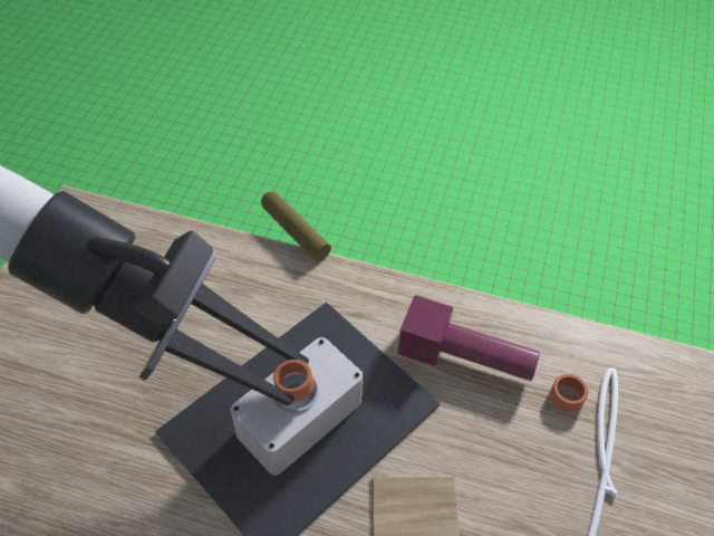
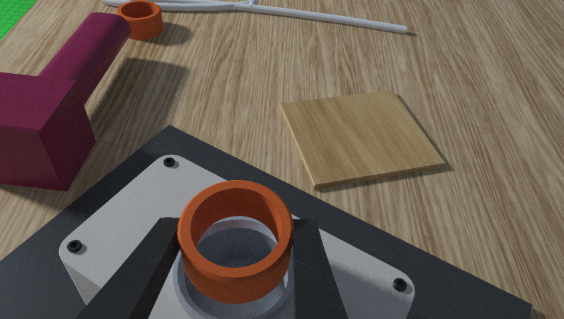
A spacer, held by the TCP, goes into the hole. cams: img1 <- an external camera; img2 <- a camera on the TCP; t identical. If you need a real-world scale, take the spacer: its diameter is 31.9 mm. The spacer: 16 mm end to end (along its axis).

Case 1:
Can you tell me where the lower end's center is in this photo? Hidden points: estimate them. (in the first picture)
(294, 385)
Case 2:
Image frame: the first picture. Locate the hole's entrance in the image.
(295, 390)
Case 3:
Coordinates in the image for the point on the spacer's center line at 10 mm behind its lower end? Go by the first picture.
(293, 378)
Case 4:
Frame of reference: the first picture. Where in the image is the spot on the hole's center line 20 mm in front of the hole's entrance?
(294, 378)
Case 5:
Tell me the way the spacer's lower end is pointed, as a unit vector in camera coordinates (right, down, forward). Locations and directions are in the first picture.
[0.07, 0.64, 0.77]
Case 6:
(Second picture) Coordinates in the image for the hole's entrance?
(237, 267)
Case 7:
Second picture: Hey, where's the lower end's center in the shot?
(237, 251)
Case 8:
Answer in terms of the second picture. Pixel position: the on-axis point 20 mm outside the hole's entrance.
(236, 230)
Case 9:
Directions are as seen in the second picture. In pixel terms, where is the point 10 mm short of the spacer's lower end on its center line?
(236, 235)
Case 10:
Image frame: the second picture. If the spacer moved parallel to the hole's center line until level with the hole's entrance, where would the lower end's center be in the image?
(237, 266)
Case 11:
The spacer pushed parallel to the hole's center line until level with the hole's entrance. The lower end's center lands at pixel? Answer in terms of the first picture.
(295, 390)
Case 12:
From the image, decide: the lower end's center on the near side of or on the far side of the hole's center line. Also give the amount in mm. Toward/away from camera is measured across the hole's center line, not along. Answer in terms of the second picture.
far side, 0.1 mm
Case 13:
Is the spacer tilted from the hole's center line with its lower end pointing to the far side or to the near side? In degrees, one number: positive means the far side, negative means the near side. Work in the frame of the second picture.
5
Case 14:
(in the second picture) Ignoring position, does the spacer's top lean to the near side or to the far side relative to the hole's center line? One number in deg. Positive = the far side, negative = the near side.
-5
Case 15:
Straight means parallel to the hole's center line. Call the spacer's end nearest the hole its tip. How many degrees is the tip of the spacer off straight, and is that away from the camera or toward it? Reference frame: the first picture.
3°, toward the camera
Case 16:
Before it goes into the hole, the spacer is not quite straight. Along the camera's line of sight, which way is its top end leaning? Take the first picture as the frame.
Away from the camera
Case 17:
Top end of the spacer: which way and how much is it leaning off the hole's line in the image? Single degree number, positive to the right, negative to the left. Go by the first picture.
-5°
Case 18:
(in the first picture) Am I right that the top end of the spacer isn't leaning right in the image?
Yes
